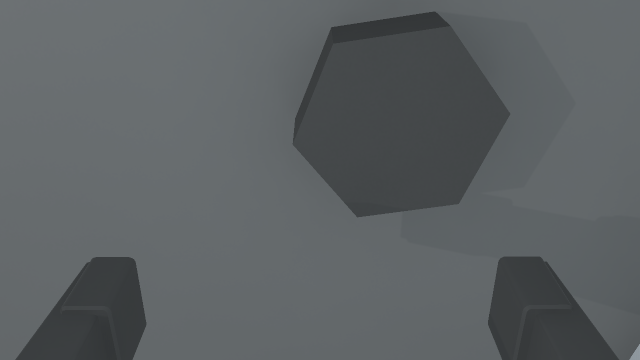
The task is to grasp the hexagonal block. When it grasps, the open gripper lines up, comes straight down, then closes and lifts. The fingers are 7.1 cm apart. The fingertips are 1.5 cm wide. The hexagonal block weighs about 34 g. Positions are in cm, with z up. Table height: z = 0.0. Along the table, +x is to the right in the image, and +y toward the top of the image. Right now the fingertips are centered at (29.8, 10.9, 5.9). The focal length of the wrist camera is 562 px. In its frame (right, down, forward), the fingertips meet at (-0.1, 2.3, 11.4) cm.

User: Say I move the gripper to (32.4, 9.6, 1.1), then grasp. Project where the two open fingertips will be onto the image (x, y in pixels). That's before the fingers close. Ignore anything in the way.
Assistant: (287, 226) and (532, 226)

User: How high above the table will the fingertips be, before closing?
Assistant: 1.1 cm

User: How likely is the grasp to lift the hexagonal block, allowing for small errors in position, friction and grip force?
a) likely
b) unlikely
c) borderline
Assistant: b

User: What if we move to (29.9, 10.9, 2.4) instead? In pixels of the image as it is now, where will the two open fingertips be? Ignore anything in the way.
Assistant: (186, 206) and (460, 206)

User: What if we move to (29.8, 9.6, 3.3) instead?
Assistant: (178, 271) and (456, 271)

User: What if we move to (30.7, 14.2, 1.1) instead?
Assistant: (215, 70) and (495, 70)

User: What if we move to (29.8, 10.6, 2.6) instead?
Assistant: (179, 224) and (454, 223)

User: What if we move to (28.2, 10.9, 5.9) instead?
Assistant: (63, 292) and (414, 292)
